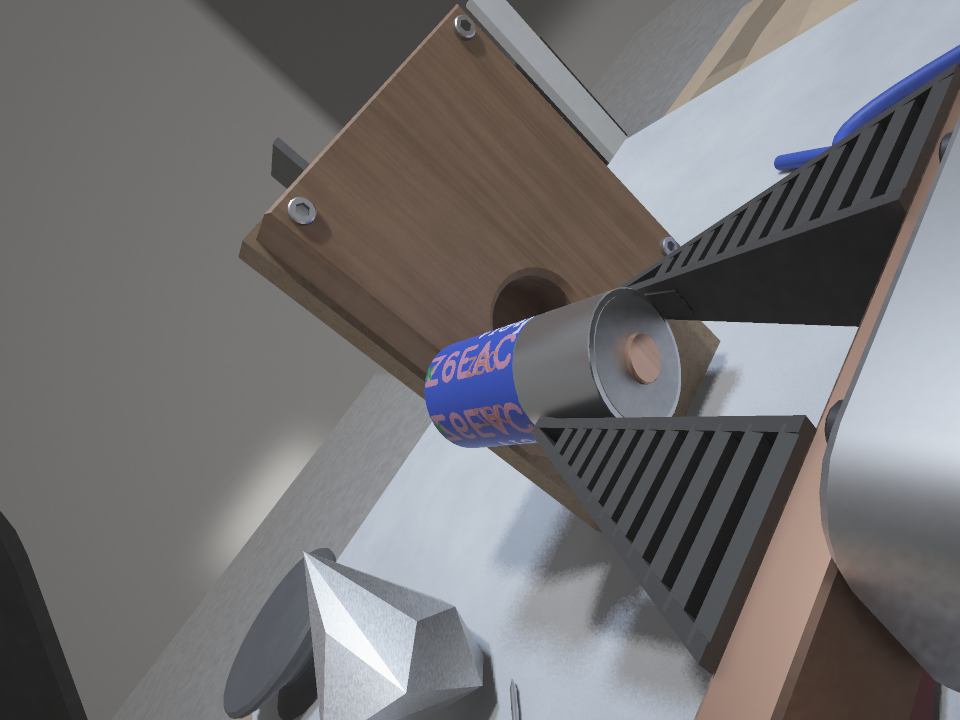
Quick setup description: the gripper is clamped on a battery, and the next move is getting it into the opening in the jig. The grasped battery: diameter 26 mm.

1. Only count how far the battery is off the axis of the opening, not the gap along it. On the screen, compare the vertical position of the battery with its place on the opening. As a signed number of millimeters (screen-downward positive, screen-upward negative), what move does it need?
-14.6 mm
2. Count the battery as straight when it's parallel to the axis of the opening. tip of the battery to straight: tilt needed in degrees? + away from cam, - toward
+12°
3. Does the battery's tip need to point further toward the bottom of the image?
No
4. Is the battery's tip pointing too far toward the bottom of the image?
Yes
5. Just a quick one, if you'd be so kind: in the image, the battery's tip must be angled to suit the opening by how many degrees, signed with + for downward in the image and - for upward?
-3°
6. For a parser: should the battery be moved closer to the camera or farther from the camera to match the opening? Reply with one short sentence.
It should be moved farther from the camera.
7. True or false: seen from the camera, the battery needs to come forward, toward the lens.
False
